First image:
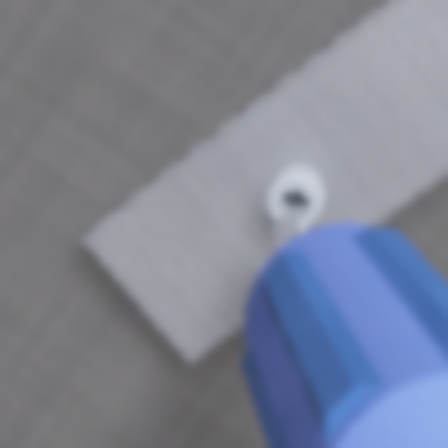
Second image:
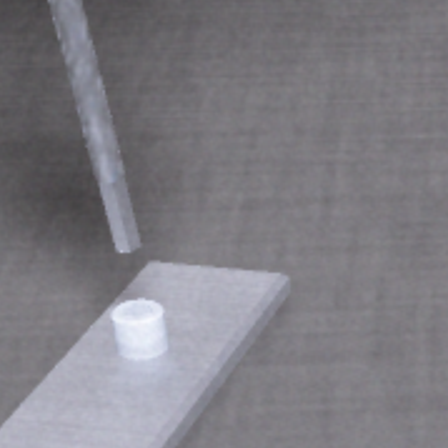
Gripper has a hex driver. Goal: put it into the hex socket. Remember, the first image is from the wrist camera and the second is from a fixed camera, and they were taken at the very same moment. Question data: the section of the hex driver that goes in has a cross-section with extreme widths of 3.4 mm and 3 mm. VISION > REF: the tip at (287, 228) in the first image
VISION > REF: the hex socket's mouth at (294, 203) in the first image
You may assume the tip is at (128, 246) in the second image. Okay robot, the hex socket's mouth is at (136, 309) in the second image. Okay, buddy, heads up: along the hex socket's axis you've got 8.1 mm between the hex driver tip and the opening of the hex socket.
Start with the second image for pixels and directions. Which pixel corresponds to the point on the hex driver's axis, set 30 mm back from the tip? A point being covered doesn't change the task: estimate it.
(69, 16)
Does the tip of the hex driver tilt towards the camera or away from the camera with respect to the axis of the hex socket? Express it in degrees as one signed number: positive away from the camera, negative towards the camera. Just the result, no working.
11
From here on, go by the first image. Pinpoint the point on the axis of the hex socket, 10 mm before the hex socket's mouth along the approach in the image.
(289, 229)
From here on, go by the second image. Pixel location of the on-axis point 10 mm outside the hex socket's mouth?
(124, 233)
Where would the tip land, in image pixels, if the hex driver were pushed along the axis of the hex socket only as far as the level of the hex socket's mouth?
(137, 307)
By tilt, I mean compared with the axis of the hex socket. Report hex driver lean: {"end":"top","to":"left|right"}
{"end":"top","to":"left"}
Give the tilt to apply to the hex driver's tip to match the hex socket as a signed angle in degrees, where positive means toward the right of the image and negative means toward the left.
-5°
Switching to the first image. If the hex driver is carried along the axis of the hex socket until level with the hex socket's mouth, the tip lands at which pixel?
(291, 206)
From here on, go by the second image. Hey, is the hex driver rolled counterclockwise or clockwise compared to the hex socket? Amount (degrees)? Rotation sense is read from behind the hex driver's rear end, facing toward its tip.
Can't tell exactly from this view: probably between 4 deg clockwise and 32 deg counterclockwise. A closer look or another angle would help.
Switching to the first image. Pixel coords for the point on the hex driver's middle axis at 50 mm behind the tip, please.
(347, 327)
